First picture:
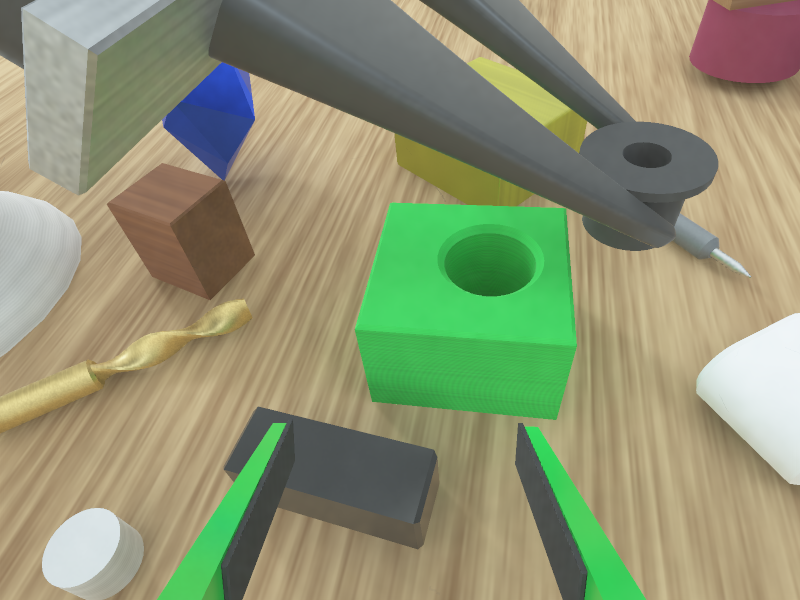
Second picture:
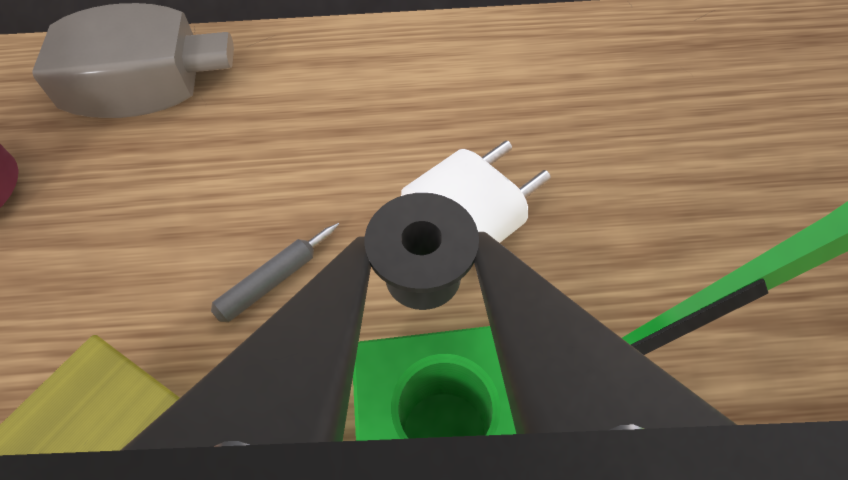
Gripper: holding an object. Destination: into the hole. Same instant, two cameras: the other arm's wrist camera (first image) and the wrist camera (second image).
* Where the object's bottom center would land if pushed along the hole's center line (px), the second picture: (423, 296)
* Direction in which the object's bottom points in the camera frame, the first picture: [0.09, 0.67, 0.74]
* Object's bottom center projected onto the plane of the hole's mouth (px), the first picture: (615, 259)
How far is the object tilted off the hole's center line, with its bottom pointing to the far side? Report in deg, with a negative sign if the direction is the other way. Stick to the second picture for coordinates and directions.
0
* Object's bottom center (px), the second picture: (423, 275)
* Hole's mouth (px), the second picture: (445, 405)
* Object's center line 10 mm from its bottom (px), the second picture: (422, 254)
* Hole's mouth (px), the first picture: (490, 258)
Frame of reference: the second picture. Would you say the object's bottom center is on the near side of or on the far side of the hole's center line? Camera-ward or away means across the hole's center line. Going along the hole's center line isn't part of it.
Far side
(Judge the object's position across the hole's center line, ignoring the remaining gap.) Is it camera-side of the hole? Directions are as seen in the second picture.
No.
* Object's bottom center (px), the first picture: (626, 222)
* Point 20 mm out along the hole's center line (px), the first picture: (493, 191)
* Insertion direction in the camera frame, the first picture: [0.09, 0.67, 0.74]
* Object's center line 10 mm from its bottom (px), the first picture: (637, 184)
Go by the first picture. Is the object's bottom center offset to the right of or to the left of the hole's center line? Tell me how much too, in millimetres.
Right, 28.8 mm
